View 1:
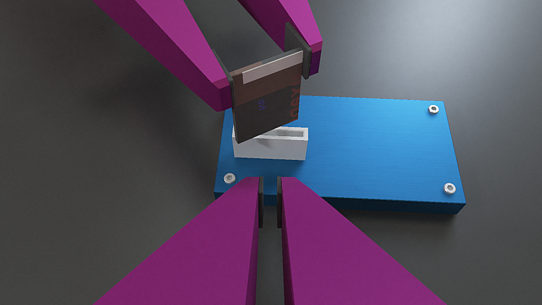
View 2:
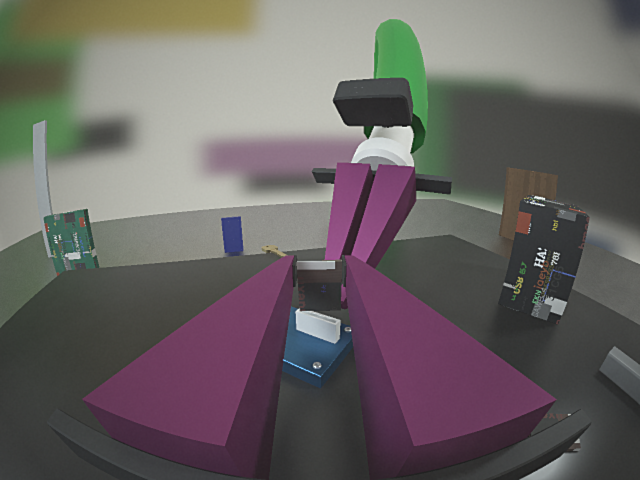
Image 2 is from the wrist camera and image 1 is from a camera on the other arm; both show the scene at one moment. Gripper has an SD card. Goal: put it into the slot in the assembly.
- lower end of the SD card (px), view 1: [267, 129]
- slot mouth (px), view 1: [270, 132]
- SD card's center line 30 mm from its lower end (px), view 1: [266, 66]
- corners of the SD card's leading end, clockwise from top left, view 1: [235, 140], [295, 115], [297, 119], [238, 144]
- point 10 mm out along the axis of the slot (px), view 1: [270, 115]
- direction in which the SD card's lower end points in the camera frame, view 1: [0.00, 0.58, 0.81]
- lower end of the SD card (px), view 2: [320, 310]
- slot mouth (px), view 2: [317, 315]
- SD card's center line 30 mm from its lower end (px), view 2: [319, 264]
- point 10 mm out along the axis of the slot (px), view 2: [317, 301]
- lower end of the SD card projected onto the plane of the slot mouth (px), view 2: [320, 315]
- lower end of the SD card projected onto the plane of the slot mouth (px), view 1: [267, 135]
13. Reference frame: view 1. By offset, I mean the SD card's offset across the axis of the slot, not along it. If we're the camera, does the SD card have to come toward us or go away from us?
away from us
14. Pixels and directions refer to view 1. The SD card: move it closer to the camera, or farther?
Farther
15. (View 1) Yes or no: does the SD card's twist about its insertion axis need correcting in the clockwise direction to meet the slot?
Yes
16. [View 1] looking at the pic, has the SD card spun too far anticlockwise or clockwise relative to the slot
anticlockwise
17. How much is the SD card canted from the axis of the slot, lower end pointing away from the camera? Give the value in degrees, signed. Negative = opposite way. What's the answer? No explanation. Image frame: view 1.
-3
